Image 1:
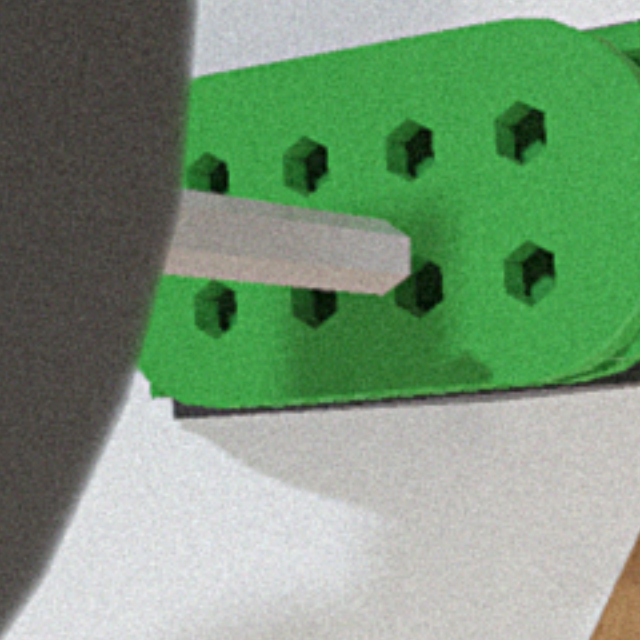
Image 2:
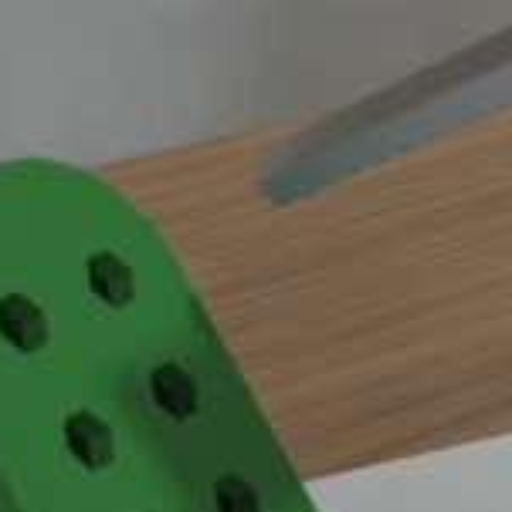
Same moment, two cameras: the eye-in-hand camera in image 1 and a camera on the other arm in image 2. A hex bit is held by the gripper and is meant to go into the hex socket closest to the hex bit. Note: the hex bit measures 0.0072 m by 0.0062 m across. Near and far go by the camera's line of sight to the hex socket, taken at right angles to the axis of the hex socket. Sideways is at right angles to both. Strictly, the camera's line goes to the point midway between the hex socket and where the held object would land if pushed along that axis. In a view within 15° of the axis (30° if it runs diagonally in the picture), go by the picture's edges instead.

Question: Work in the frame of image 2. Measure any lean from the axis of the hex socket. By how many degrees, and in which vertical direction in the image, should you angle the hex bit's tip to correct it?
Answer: 5° down

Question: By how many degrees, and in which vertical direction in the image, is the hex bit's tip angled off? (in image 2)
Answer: 5° up

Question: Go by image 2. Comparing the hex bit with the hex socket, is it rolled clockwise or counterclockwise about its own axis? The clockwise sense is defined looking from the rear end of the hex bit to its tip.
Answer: clockwise
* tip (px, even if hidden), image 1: [386, 257]
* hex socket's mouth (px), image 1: [529, 273]
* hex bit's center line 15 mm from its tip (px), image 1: [276, 244]
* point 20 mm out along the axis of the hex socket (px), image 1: [431, 262]
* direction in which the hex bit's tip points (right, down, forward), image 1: [0.49, 0.02, 0.87]
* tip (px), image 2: [272, 177]
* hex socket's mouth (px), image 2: [111, 279]
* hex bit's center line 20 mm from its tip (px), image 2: [414, 111]
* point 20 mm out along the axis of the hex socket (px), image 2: [223, 208]
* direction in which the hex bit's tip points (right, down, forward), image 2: [-0.71, 0.16, 0.68]
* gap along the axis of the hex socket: 27.9 mm
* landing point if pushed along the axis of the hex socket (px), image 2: [111, 279]
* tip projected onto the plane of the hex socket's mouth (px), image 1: [529, 273]

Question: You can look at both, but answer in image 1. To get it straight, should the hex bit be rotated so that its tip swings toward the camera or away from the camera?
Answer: Away from the camera
